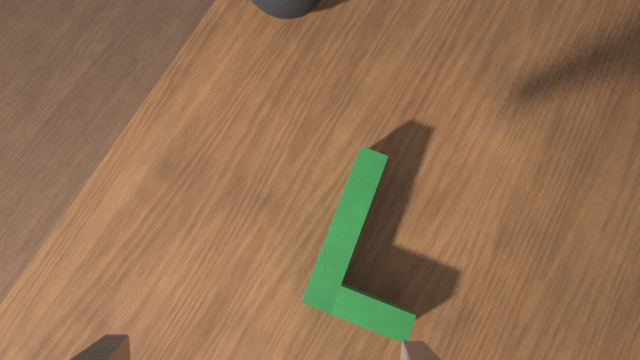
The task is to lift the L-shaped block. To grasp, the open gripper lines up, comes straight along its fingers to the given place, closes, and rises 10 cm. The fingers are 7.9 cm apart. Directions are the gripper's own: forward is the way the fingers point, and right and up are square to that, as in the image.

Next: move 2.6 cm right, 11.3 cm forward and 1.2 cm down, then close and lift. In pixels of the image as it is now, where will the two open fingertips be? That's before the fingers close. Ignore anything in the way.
[264, 252] and [398, 256]

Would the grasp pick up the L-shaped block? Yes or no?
No

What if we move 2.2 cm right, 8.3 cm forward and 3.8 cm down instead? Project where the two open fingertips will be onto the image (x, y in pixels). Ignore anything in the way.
[249, 319] and [399, 322]

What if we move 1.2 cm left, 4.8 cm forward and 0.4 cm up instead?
[153, 271] and [346, 276]

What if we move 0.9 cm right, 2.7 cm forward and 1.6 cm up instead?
[189, 265] and [412, 271]

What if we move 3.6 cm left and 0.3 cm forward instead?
[12, 345] and [280, 350]

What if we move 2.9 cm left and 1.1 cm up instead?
[24, 319] and [303, 325]
